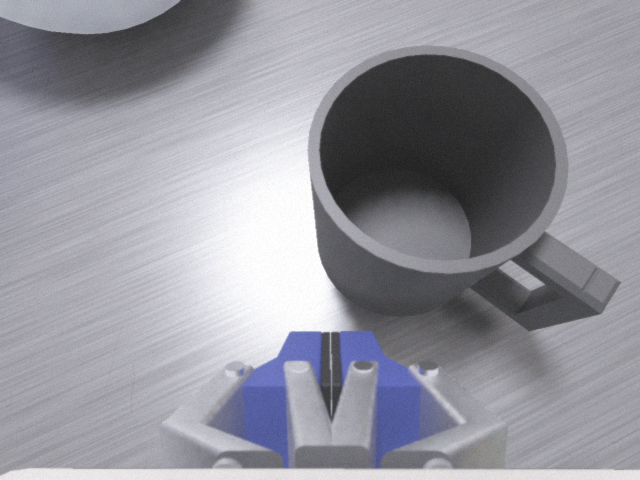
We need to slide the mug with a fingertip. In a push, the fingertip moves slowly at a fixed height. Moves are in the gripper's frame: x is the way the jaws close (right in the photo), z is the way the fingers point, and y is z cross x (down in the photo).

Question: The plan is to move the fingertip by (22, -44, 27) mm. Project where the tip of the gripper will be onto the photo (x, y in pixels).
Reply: (395, 207)

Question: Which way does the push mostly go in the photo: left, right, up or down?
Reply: up

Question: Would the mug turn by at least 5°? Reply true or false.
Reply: true

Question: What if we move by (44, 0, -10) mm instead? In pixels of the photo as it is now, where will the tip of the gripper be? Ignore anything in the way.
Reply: (490, 385)

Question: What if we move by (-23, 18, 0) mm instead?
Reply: (258, 418)

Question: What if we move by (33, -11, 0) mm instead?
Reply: (441, 334)

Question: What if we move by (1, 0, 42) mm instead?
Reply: (331, 311)

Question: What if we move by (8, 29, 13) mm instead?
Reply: (355, 423)
